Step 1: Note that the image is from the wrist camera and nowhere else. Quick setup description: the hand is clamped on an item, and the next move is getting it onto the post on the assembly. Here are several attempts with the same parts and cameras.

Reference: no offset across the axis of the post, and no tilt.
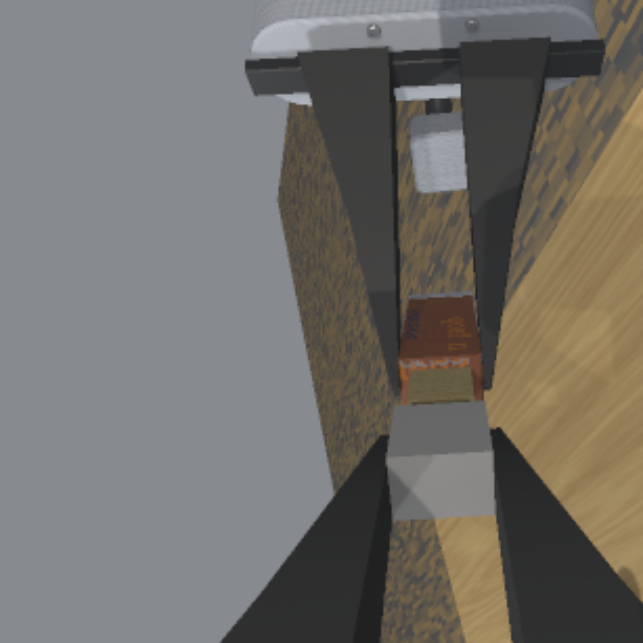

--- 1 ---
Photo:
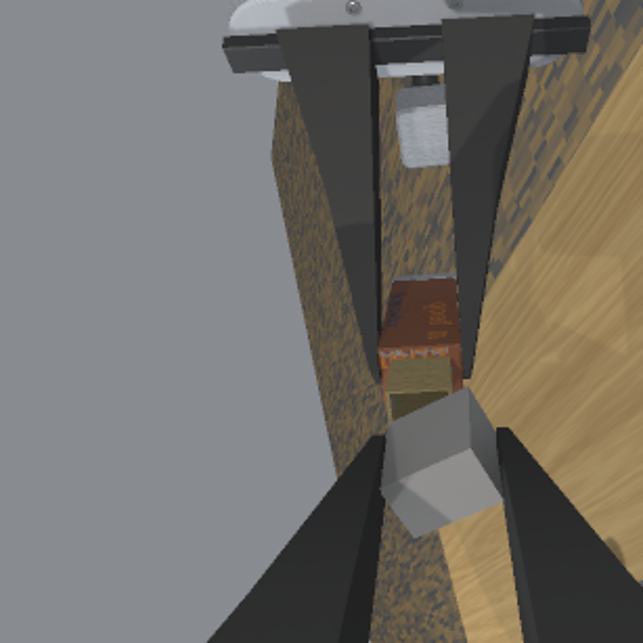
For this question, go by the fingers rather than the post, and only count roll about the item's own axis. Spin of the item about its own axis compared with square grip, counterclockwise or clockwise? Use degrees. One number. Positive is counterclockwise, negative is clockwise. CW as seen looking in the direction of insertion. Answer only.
+25
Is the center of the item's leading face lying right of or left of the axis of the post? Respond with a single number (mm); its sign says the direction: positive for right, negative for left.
+6.2
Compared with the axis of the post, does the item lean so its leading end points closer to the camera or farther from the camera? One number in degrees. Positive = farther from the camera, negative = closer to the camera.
-3
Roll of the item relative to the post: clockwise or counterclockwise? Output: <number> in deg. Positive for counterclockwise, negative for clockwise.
+25
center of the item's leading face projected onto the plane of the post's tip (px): (443, 405)
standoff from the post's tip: 12.3 mm

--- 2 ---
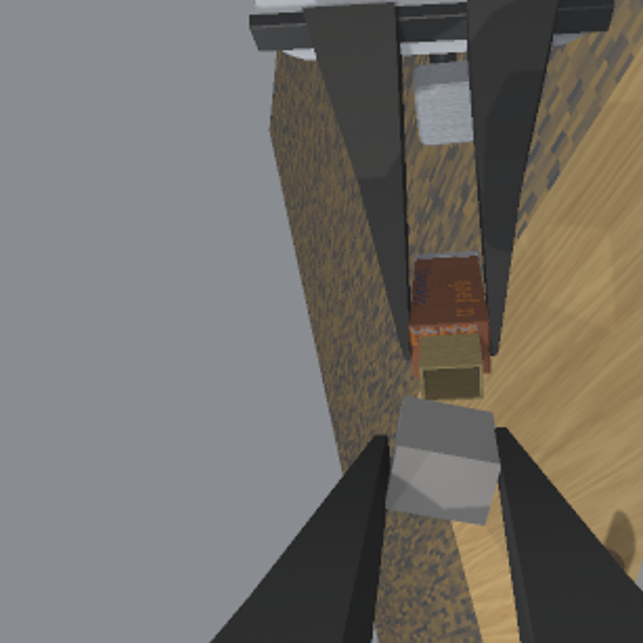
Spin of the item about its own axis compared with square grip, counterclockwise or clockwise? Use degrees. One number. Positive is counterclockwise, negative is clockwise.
-15
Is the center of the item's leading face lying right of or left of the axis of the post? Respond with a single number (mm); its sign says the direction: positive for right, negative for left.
-2.9
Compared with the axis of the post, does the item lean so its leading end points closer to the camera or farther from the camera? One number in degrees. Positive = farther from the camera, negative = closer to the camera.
+5
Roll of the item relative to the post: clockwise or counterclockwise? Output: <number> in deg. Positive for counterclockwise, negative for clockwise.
-15
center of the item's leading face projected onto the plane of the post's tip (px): (441, 392)
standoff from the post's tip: 20.6 mm

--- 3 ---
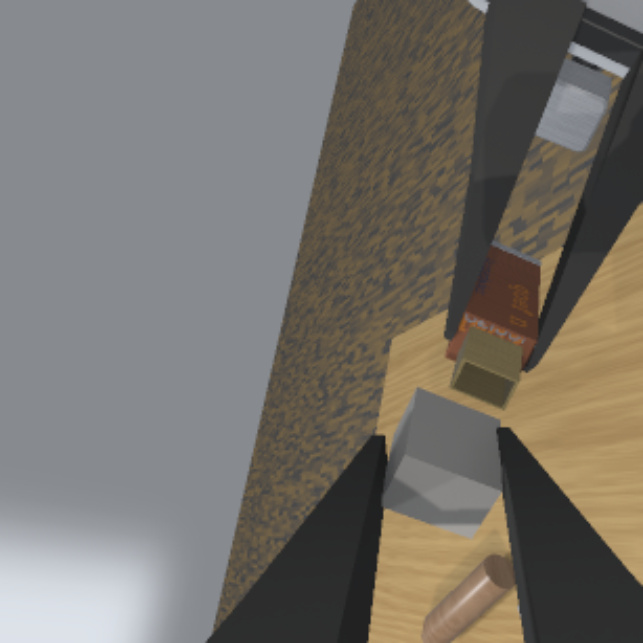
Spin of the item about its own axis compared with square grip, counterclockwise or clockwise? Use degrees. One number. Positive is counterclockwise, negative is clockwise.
-27
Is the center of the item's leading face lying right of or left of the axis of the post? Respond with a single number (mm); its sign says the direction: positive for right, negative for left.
-7.5
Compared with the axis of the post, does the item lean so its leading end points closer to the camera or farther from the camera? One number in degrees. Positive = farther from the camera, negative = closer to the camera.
-1
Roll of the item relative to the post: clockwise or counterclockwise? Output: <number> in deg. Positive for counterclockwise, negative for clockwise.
-2
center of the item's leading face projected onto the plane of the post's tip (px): (459, 375)
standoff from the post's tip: 26.2 mm

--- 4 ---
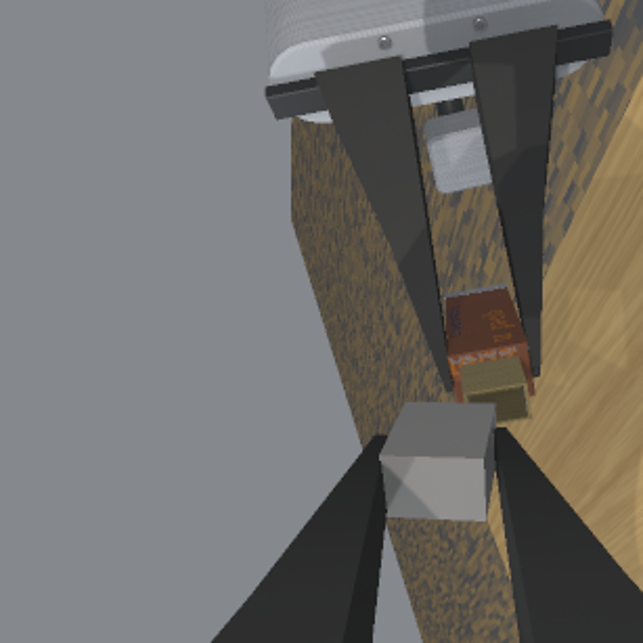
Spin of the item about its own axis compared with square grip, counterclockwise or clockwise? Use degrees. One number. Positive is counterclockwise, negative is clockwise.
0
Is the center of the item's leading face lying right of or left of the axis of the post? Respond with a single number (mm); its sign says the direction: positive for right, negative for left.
-12.6
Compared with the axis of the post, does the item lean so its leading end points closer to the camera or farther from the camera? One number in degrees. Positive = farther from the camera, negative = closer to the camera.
-1
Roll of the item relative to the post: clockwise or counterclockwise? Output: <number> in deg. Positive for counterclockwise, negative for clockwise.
-7
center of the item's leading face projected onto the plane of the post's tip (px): (451, 407)
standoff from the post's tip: 14.2 mm

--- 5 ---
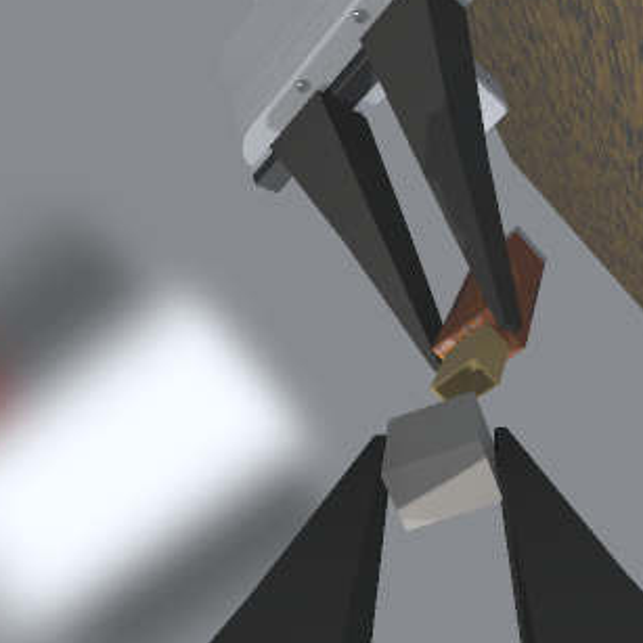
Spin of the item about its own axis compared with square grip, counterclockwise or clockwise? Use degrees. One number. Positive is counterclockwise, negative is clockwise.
+17
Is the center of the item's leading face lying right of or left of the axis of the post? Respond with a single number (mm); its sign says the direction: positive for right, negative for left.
-1.6
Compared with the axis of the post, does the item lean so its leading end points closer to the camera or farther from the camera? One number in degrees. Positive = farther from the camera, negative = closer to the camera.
+14
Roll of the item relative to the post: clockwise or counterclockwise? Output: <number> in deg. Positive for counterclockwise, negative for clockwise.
-23
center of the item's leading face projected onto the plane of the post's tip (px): (461, 378)
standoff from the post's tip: 25.8 mm
